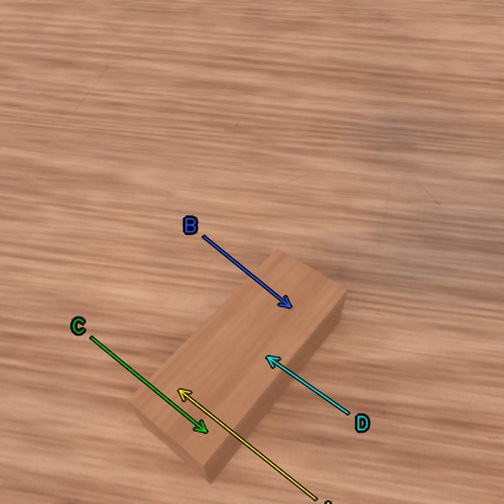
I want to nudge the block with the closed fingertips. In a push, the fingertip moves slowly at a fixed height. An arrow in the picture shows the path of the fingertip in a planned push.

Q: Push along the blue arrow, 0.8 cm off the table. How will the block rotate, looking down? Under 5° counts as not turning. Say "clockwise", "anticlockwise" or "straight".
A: clockwise
